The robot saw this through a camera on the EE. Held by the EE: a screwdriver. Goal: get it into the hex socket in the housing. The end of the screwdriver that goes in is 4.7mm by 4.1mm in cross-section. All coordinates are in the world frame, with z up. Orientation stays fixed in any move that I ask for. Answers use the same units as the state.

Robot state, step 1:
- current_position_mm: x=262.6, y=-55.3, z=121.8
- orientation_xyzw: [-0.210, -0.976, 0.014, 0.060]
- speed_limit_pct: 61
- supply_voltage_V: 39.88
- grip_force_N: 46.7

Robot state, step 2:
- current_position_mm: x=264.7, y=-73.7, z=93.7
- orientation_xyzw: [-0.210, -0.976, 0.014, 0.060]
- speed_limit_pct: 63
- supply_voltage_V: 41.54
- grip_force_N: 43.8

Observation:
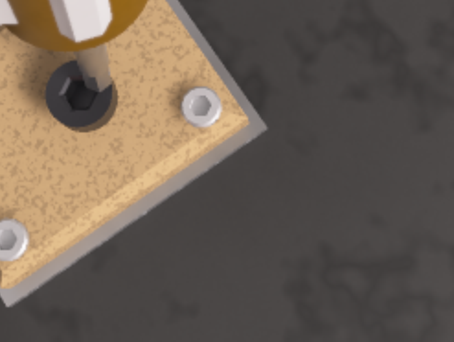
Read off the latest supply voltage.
41.54 V

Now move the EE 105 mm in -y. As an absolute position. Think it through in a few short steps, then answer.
Now at x=264.7, y=-73.7, z=93.7
Move by x=0.0, y=-105.0, z=0.0
x: 264.7 + 0.0 = 264.7
y: -73.7 - 105.0 = -178.7
z: 93.7 + 0.0 = 93.7
=> x=264.7, y=-178.7, z=93.7

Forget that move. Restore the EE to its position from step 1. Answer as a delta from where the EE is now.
x=-2.1, y=18.4, z=28.1
